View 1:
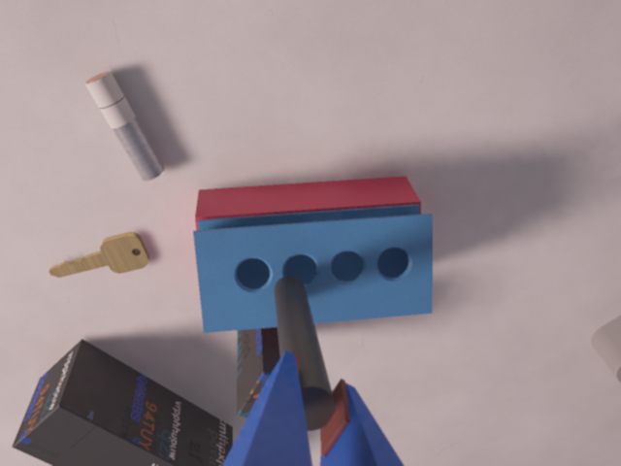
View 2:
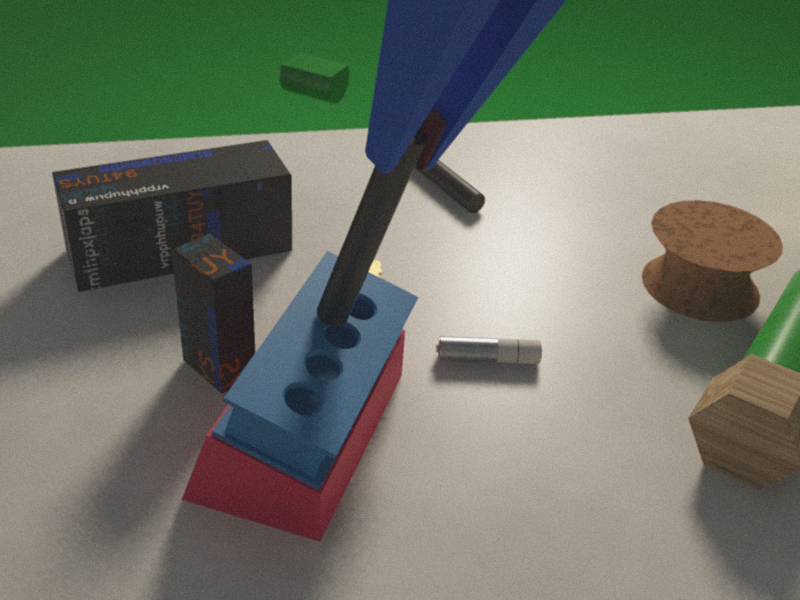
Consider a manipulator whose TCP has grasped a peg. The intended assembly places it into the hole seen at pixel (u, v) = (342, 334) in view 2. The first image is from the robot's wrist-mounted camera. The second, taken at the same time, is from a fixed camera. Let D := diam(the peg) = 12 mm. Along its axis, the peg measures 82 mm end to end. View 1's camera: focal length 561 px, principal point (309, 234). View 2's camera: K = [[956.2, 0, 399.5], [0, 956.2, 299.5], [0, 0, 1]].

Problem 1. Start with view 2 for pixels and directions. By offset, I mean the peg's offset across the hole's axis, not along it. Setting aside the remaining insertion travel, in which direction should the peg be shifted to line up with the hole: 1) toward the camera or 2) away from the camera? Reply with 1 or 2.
1

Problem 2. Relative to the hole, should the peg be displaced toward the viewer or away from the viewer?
Toward the viewer

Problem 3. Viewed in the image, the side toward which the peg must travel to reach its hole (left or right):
Right

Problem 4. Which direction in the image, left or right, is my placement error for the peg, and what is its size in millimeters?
Left, 6.2 mm
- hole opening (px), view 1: (300, 271)
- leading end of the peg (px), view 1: (289, 290)
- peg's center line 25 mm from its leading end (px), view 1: (294, 315)
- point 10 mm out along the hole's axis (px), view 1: (303, 279)
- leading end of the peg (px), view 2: (332, 314)
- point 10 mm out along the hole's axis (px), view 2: (350, 315)
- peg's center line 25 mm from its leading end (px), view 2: (352, 265)
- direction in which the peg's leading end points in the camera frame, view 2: [-0.33, 0.69, 0.64]
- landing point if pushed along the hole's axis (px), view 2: (330, 318)
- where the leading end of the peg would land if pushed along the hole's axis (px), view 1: (289, 288)
